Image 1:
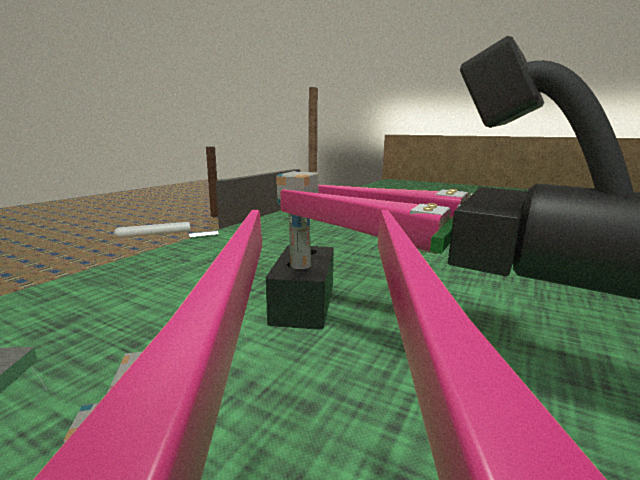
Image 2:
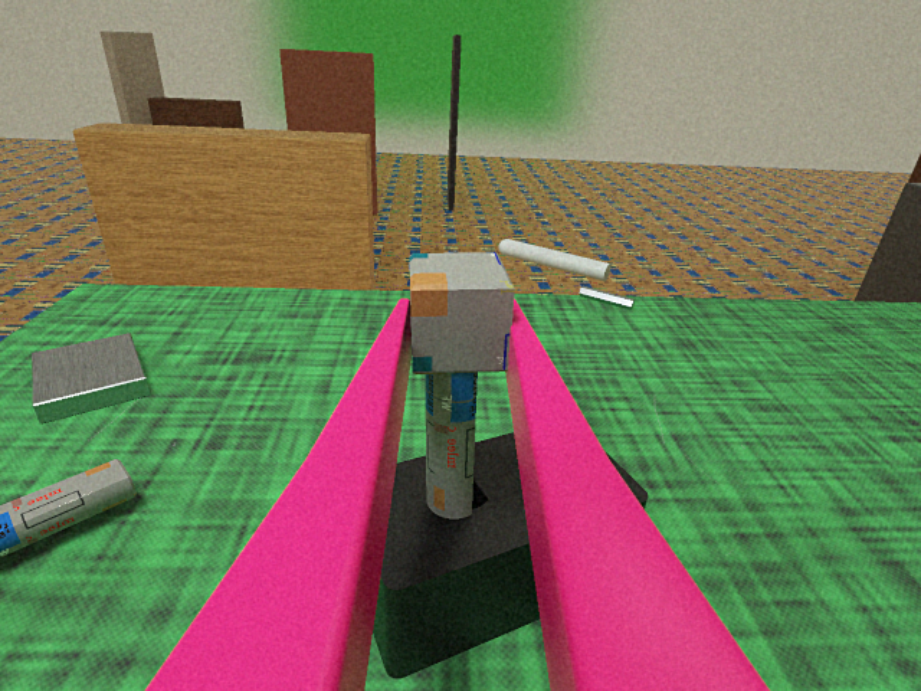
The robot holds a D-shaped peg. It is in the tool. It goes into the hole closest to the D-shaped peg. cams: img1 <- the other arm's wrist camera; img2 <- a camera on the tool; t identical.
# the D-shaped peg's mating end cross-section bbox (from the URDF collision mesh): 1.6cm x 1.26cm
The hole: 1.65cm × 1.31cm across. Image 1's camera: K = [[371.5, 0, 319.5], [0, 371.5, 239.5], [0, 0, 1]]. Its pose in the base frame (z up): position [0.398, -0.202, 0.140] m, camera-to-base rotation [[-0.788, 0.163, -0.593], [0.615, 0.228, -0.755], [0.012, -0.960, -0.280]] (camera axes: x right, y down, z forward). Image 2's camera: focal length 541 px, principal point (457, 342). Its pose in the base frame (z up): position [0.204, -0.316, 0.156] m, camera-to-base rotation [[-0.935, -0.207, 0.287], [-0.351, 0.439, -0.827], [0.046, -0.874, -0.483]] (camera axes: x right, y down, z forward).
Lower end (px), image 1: (300, 266)
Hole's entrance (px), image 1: (297, 264)
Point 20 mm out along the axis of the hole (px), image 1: (297, 240)
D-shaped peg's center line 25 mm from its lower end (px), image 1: (299, 236)
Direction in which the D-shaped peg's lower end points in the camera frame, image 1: [0.02, 0.96, 0.29]
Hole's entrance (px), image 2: (463, 488)
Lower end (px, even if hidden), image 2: (453, 500)
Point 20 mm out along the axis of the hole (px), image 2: (466, 436)
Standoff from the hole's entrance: 0.4 mm
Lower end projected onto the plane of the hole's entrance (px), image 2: (453, 501)
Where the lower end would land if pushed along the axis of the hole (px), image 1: (300, 267)
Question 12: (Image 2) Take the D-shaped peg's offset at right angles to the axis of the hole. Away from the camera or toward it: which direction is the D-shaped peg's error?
Toward the camera.
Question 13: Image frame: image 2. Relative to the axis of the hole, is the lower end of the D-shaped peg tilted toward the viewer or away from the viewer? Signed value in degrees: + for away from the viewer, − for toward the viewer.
-1
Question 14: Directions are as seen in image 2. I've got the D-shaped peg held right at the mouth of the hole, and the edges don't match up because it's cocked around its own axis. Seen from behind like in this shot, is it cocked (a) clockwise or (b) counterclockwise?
a
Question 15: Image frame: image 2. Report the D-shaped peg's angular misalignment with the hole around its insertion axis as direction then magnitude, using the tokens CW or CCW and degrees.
CW 20
